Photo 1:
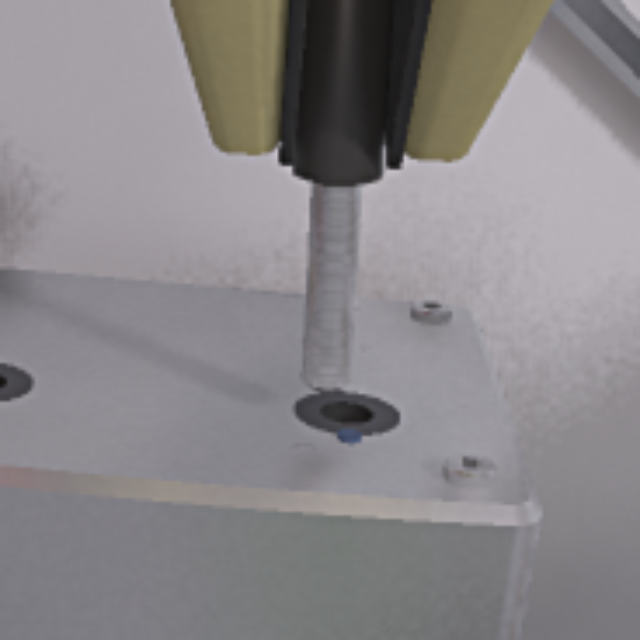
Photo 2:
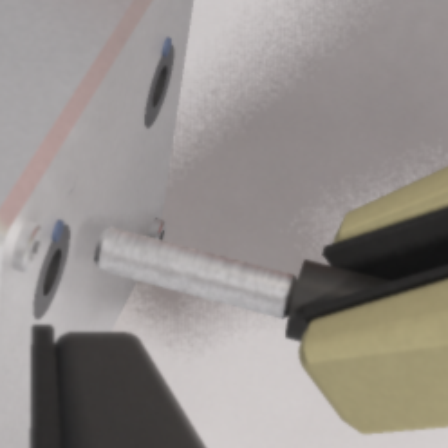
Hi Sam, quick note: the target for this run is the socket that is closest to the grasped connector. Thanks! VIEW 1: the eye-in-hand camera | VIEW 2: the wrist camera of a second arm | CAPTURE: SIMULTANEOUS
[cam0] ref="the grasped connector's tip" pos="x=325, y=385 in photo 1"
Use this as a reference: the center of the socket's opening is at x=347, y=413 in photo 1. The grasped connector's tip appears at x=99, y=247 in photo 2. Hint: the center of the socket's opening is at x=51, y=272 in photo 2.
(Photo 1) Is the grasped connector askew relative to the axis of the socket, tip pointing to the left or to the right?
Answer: Right
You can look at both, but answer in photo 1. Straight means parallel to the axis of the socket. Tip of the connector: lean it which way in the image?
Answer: Left
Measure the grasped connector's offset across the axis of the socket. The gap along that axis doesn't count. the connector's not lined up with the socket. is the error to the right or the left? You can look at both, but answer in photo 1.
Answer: to the left
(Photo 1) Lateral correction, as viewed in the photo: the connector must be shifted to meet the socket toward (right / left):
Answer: Right
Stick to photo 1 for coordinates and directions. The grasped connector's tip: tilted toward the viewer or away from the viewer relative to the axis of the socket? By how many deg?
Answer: Away, 1.6°
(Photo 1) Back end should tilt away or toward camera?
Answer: away
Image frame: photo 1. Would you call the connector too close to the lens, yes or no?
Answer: Yes
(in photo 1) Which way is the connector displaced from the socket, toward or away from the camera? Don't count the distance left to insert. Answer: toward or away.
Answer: toward
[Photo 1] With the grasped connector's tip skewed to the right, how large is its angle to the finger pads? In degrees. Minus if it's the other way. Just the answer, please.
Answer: 0.0
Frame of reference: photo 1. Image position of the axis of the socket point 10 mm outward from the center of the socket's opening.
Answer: x=359, y=301
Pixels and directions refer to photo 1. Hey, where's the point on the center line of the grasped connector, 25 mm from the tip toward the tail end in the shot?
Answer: x=342, y=84
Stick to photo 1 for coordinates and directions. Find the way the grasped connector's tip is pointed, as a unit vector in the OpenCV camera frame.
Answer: [-0.04, 0.96, 0.26]
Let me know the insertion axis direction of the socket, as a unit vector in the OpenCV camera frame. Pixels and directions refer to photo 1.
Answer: [-0.09, 0.97, 0.24]
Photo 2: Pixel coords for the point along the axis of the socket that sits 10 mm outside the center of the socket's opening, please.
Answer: x=156, y=305
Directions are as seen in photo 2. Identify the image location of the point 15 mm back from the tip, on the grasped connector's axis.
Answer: x=262, y=289
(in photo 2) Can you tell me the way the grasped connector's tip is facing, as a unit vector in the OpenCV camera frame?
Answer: [-0.94, -0.24, 0.24]
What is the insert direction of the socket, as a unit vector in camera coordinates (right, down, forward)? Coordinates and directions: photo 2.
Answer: [-0.93, -0.28, 0.25]
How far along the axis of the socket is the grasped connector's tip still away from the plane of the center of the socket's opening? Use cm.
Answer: 0.35 cm
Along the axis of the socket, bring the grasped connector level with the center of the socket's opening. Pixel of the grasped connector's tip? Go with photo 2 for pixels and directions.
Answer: x=62, y=235
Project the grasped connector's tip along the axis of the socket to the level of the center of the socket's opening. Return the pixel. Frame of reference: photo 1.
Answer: x=321, y=424
